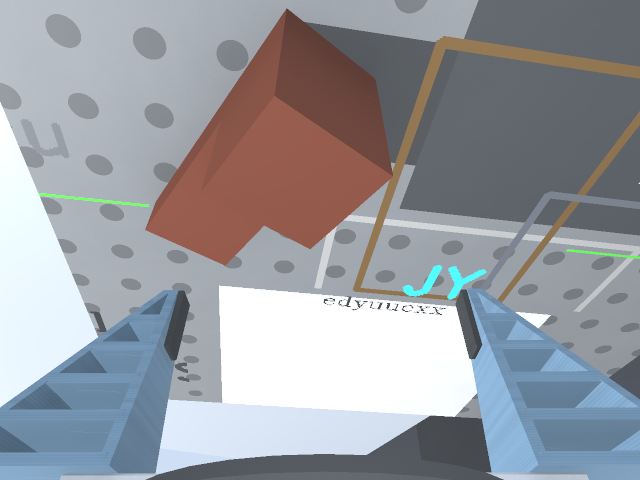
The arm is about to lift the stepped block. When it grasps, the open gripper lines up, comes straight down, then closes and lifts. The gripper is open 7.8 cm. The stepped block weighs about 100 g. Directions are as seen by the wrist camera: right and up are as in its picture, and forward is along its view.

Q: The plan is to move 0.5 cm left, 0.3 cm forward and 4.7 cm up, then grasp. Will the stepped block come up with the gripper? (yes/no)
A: yes

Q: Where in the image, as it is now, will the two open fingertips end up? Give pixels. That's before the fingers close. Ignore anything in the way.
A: (172, 137) and (437, 135)

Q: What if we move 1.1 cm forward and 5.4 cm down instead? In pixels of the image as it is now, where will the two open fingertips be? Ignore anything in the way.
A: (198, 465) and (447, 464)

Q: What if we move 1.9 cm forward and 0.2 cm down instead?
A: (204, 297) and (439, 296)

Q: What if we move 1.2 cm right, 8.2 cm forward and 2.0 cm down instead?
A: (263, 316) and (428, 315)

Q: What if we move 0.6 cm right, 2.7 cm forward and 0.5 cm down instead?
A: (228, 301) and (451, 300)
